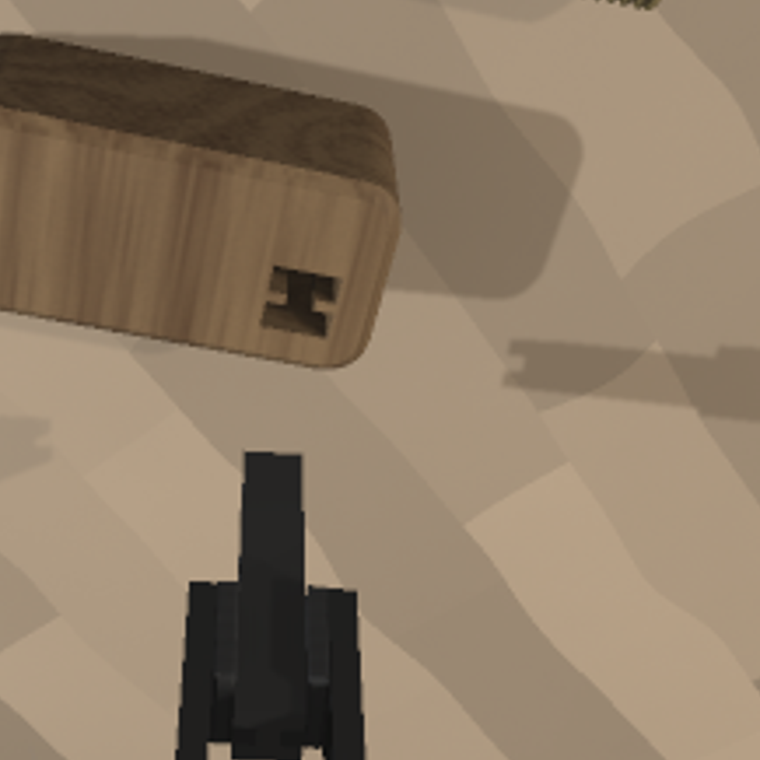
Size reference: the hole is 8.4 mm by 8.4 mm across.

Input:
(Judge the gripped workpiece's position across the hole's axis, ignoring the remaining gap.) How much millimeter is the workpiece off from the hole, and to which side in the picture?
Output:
4 mm to the left

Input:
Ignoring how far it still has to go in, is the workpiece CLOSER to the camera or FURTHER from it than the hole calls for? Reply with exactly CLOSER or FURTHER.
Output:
FURTHER

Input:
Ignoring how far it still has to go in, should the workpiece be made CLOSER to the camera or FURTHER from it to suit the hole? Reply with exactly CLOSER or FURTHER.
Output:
CLOSER

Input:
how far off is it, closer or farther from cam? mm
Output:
farther, 19 mm

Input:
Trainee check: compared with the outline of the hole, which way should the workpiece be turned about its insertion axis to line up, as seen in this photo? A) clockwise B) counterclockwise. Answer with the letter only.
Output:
A
